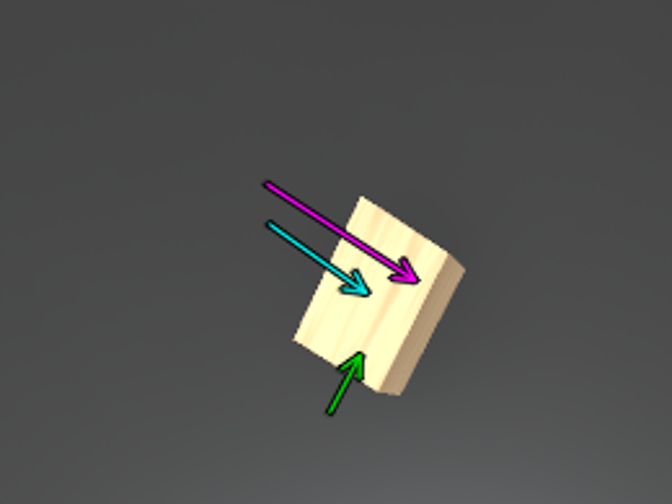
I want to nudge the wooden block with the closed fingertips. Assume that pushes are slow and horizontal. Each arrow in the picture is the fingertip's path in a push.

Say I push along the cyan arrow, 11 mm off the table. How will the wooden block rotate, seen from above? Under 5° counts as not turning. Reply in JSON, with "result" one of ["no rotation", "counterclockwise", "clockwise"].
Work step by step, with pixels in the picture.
The push goes from (269, 224) to (365, 292).
In the picture, it goes mostly right.
The center of mass is at (382, 303).
The push's line passes through the center of mass.
Pushing right, through the center of mass, slides it with almost no turn.
Answer: {"result": "no rotation"}
